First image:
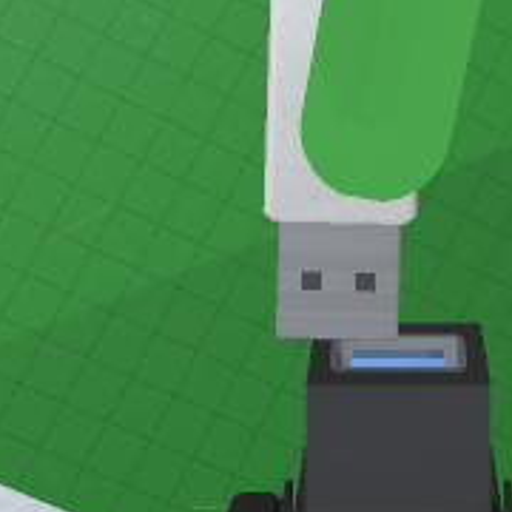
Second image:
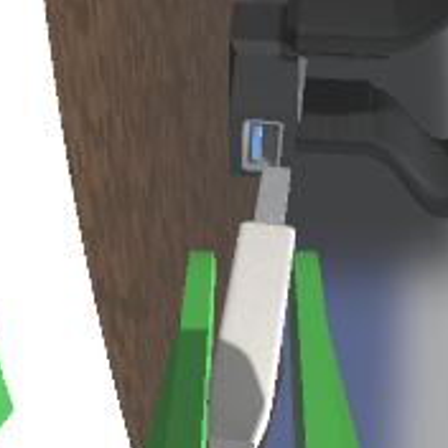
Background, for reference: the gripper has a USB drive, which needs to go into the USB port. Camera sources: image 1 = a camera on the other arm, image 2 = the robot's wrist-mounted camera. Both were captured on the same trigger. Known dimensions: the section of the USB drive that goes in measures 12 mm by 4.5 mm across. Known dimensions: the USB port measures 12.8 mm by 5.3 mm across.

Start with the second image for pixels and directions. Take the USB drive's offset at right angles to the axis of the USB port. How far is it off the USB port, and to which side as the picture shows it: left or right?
2.6 mm to the right
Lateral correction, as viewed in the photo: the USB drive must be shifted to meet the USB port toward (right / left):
Left
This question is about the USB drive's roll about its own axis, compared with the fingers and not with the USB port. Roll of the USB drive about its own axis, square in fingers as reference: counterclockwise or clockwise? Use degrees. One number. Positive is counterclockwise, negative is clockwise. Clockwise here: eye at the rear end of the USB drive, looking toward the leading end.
0
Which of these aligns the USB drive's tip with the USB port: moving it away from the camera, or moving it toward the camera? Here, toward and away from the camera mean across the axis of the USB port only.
Toward
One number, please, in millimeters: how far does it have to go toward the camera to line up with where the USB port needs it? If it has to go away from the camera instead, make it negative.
+6.0 mm
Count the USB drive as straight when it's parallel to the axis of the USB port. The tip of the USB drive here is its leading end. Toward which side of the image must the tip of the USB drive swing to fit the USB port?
Left
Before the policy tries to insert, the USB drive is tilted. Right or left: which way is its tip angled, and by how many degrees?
Right, 4 degrees
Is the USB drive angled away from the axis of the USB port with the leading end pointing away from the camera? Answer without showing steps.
Yes
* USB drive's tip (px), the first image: [338, 329]
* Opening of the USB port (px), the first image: [398, 352]
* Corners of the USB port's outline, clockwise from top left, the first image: [338, 337], [458, 337], [461, 367], [334, 367]
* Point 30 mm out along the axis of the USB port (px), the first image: [398, 64]
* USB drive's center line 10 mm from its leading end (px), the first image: [341, 228]
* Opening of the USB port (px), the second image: [261, 147]
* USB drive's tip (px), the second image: [275, 187]
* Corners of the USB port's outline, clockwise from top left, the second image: [246, 122], [279, 123], [276, 169], [245, 168]
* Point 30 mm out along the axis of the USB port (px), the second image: [248, 310]
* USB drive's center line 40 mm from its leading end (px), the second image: [238, 410]
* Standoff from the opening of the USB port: 3.9 mm
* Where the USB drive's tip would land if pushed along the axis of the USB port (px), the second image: [276, 168]
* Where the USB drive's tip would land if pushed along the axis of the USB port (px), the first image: [338, 368]
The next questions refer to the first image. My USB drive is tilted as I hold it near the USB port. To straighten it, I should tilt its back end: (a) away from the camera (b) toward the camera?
b
